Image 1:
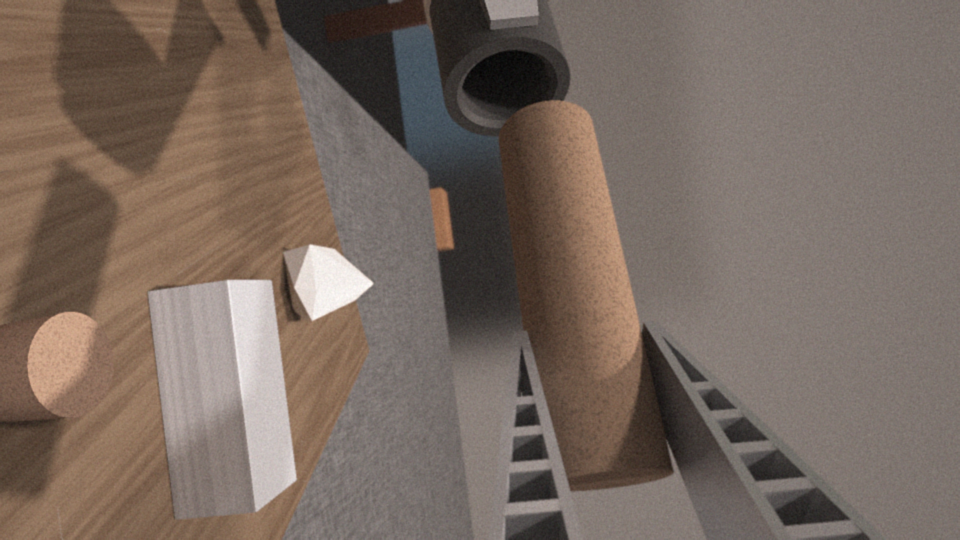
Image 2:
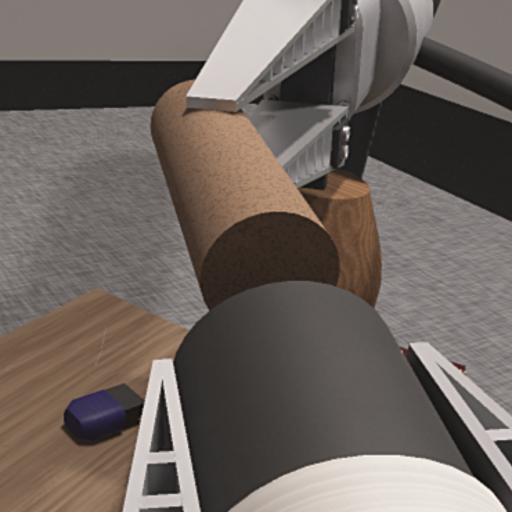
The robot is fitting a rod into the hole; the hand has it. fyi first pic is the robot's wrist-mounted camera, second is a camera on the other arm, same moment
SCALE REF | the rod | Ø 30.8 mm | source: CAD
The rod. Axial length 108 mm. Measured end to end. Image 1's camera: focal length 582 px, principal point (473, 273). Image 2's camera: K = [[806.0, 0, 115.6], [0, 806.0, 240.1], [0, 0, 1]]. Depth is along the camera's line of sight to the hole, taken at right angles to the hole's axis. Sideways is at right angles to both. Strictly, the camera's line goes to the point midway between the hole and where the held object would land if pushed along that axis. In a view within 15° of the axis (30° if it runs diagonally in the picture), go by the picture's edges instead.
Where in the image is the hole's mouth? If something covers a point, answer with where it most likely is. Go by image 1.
(507, 91)
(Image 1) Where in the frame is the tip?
(545, 135)
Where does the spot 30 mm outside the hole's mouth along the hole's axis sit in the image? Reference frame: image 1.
(523, 157)
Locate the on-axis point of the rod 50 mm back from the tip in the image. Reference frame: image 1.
(569, 269)
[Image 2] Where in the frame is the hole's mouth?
(282, 376)
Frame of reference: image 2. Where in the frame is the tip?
(270, 276)
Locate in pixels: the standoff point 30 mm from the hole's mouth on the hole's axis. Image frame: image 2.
(253, 292)
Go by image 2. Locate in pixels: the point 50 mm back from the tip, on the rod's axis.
(227, 189)
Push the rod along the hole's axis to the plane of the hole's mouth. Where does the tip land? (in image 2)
(295, 341)
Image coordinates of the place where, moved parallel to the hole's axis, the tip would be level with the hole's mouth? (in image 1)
(531, 84)
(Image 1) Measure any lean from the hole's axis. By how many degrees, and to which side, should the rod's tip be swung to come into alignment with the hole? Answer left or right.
4 degrees, left
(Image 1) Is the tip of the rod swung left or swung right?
It's swung right.
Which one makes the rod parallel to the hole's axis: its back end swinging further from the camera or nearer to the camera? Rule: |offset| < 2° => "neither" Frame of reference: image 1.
neither
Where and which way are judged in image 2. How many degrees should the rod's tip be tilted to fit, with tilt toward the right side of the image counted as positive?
-2°
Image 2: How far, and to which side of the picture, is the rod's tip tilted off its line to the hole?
2° to the right
